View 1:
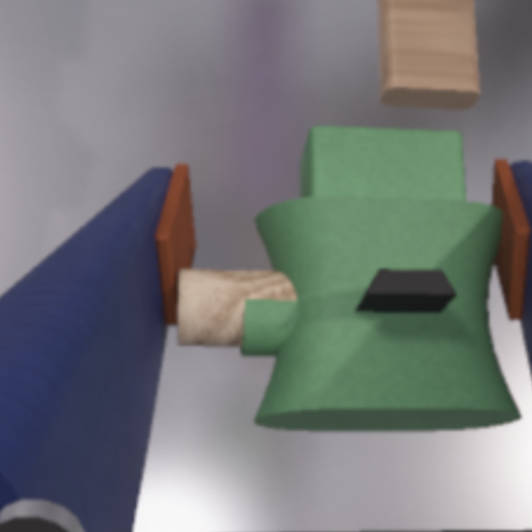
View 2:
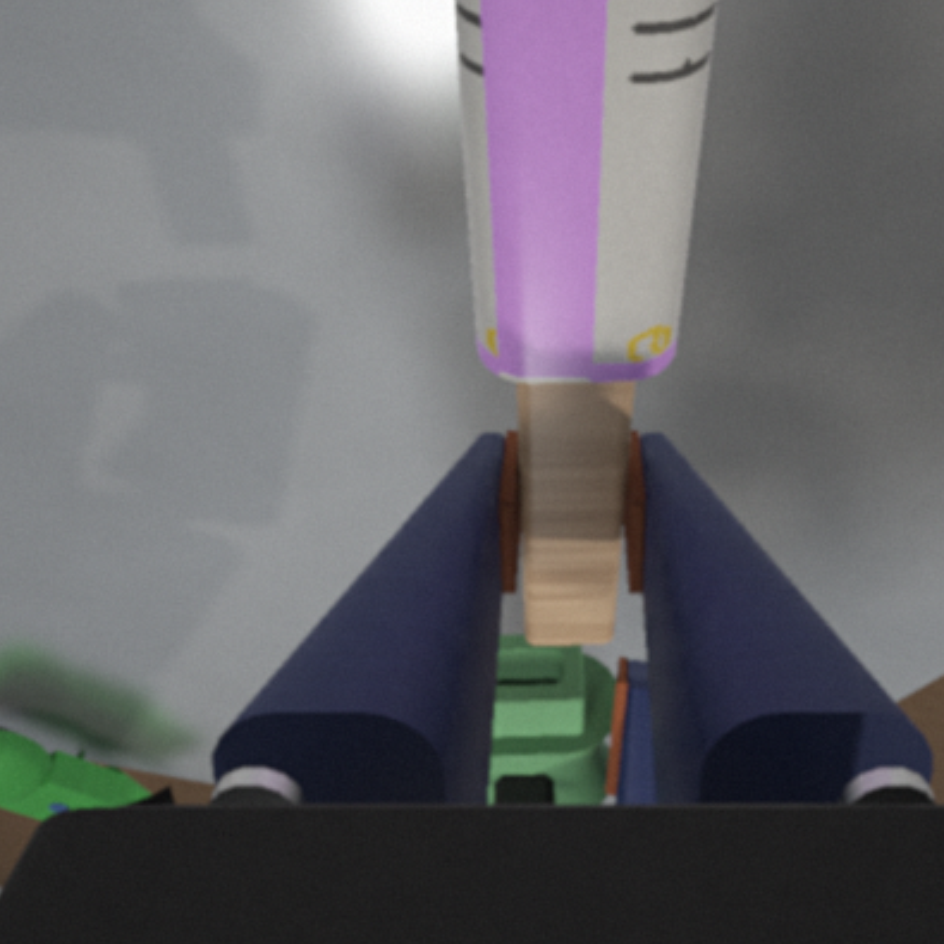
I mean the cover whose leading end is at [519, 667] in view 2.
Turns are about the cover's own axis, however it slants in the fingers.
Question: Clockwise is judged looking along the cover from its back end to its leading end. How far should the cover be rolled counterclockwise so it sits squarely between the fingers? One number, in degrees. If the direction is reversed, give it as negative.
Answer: 8.7
